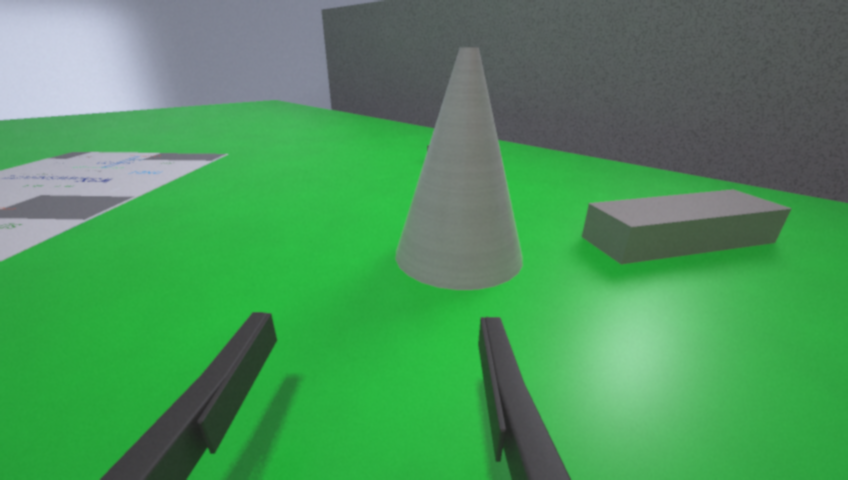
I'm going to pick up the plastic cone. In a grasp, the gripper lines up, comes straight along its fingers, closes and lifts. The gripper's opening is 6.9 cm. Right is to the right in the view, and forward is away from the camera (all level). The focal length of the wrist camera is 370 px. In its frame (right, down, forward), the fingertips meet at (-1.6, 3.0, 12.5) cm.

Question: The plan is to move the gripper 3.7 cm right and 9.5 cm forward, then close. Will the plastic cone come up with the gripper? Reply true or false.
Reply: false

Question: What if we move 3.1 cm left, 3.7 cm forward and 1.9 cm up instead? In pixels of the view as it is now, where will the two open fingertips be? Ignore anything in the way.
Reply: (222, 228) and (392, 231)

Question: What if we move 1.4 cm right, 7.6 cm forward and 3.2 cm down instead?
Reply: (358, 283) and (481, 285)

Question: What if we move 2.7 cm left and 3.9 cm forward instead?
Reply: (245, 266) and (403, 269)

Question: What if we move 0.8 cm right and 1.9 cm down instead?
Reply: (306, 368) and (497, 372)

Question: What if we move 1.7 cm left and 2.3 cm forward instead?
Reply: (251, 288) and (426, 291)

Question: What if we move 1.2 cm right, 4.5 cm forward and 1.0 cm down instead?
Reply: (339, 279) and (490, 282)

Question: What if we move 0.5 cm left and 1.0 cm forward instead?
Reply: (270, 308) and (460, 311)
